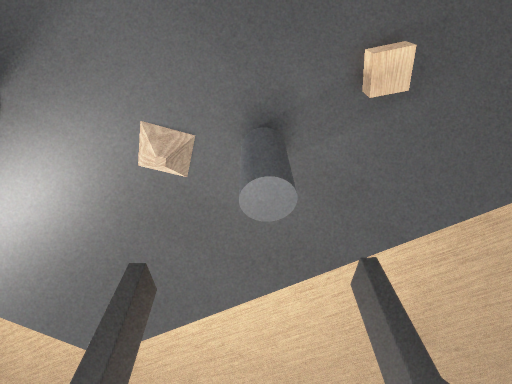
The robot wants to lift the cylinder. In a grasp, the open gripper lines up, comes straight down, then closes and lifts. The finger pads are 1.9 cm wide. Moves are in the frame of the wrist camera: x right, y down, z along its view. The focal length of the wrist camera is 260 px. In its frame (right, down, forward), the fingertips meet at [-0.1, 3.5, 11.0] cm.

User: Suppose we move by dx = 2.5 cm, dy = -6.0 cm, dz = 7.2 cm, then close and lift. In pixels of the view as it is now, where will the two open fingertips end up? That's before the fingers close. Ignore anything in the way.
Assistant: [229, 156] and [351, 154]

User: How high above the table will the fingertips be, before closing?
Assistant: 4.7 cm

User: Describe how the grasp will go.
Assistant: It slips out as the fingers close.
